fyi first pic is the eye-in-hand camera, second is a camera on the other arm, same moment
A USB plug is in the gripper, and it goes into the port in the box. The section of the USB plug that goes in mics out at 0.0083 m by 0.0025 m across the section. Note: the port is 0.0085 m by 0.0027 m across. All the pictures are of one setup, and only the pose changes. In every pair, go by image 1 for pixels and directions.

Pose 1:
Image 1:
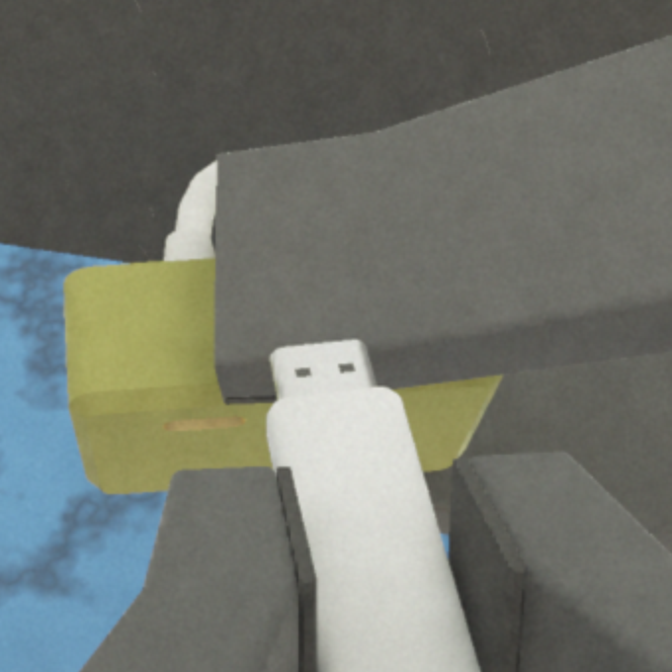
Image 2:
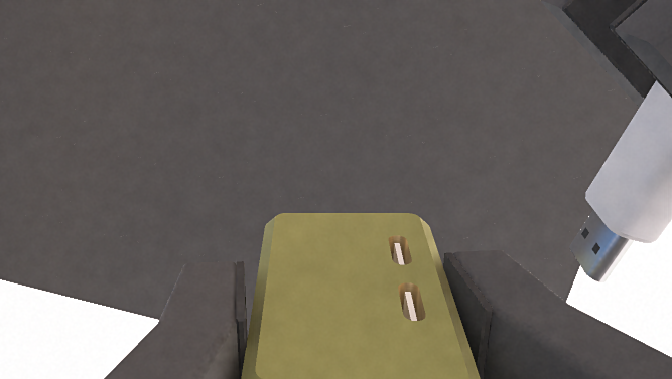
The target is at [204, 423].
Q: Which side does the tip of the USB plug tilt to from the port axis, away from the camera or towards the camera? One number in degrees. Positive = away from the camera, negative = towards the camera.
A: 17
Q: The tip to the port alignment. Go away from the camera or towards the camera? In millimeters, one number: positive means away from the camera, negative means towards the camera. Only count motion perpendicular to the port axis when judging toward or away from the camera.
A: 21.0
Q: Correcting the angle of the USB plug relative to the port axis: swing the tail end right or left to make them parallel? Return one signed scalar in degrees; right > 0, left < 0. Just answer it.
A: -3
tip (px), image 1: [317, 352]
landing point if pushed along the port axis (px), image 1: [312, 316]

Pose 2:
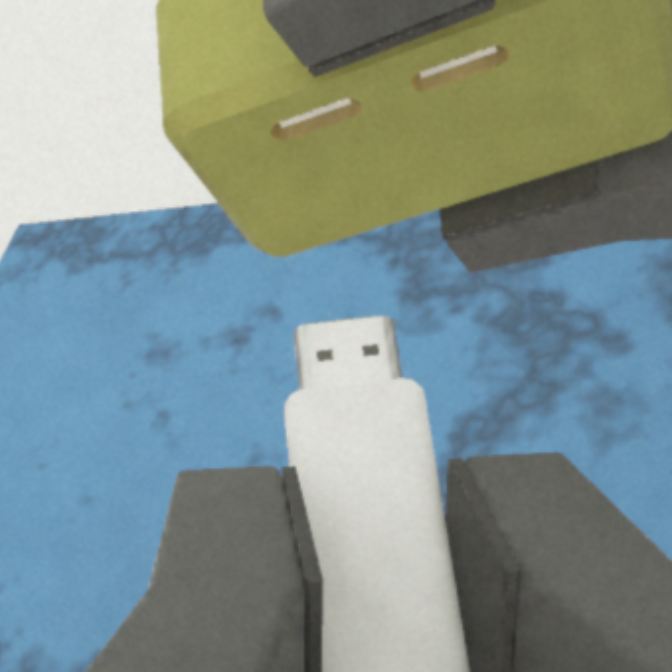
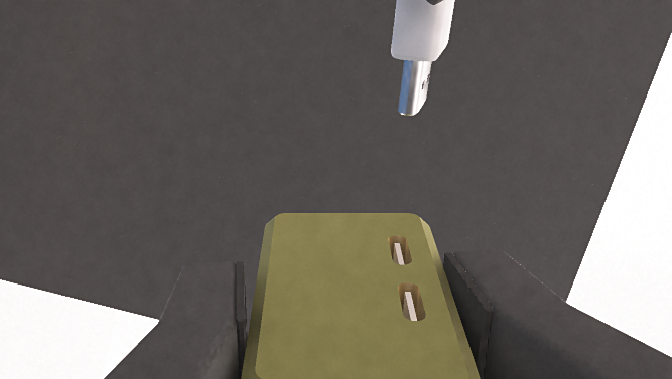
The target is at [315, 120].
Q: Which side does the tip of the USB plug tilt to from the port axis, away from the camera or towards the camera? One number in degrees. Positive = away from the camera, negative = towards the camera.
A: 3
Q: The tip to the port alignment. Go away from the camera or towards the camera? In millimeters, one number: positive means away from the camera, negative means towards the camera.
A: 0.1
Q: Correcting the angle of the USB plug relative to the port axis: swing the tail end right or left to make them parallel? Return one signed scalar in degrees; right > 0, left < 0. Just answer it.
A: 0
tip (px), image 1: [343, 326]
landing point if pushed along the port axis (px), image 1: [315, 119]

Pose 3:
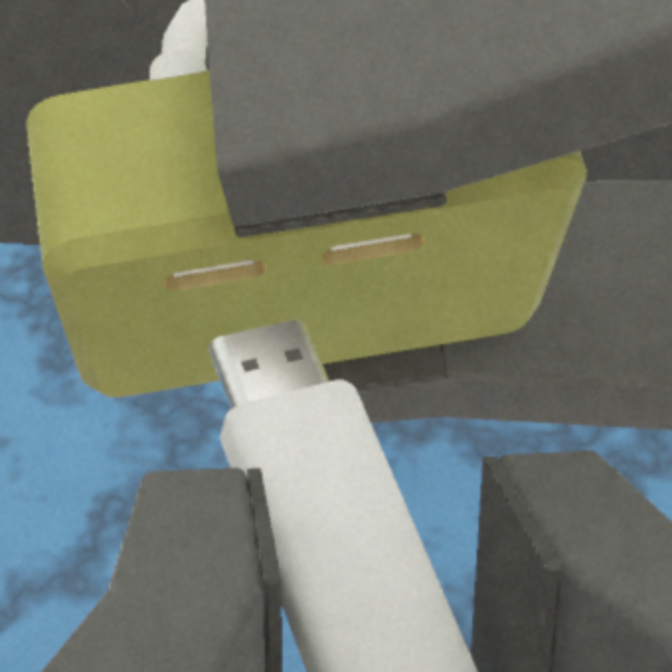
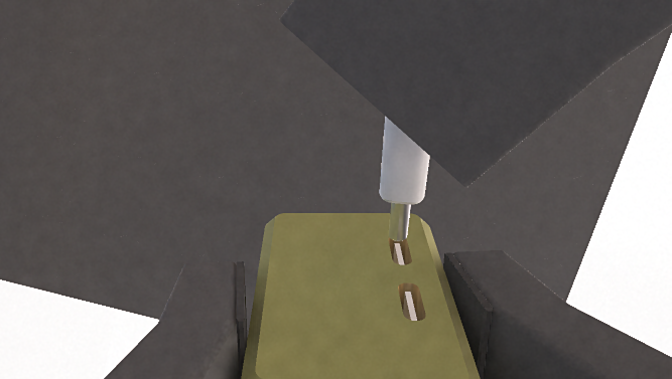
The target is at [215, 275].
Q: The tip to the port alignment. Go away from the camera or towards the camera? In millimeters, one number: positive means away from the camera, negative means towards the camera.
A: -0.8
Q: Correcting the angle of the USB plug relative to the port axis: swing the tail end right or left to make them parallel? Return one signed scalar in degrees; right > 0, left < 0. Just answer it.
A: -10
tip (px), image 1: [255, 333]
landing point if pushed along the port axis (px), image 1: [244, 275]

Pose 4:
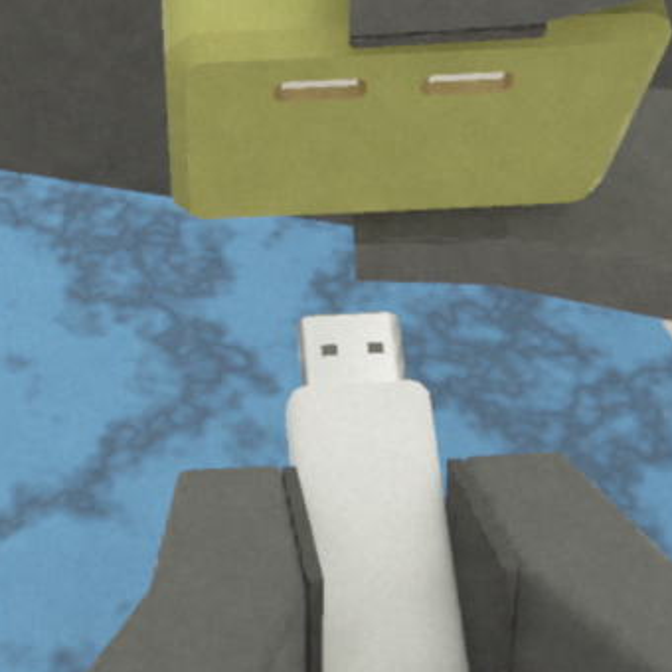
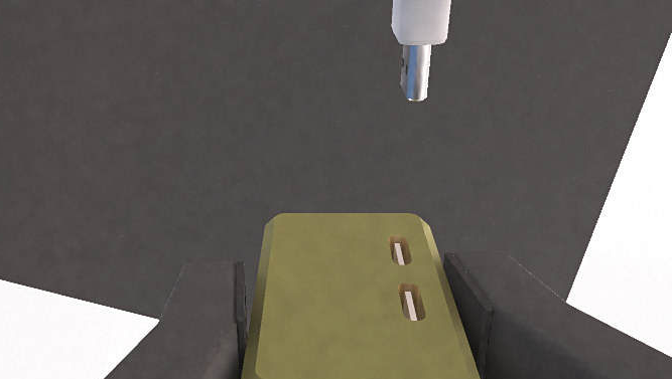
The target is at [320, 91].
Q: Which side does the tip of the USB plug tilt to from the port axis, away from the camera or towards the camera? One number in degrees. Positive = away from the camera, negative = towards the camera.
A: 0
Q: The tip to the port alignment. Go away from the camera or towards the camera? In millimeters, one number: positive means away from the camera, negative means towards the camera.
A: 0.0
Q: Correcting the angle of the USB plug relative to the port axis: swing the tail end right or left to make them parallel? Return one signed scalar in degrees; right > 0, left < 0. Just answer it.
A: 0
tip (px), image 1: [346, 320]
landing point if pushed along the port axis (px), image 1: [320, 91]

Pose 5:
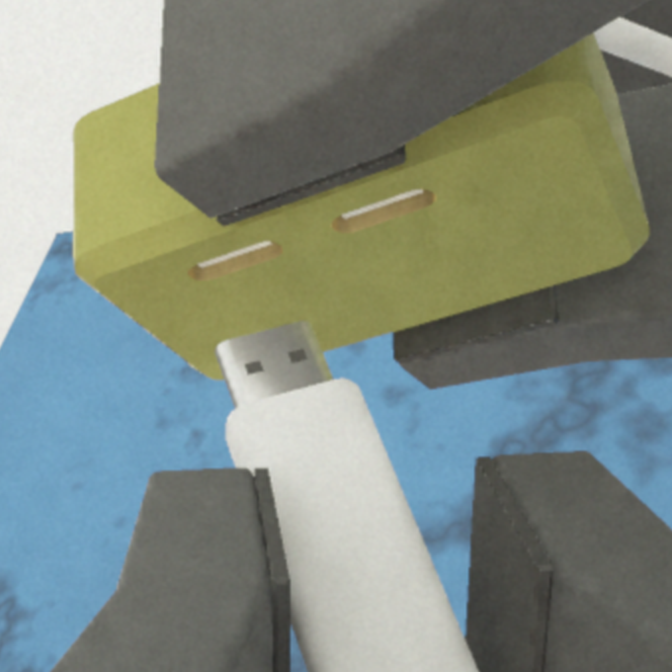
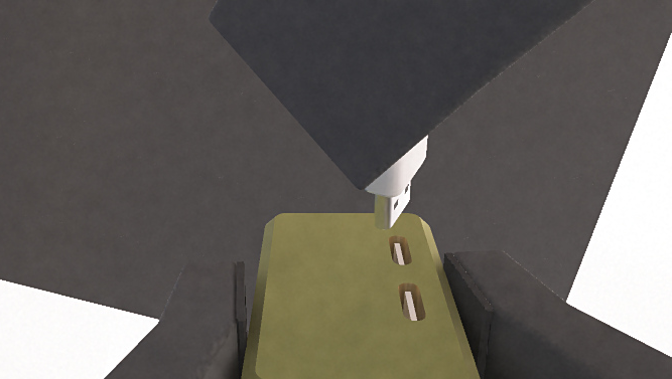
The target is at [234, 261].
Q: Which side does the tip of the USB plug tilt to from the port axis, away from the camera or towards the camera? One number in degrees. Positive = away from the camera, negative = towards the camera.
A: 3
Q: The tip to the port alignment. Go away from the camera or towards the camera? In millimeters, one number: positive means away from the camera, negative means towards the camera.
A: -1.0
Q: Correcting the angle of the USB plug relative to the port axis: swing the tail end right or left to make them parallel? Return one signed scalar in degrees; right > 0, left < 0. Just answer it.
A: -14
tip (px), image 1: [262, 336]
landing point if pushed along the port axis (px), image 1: [256, 266]
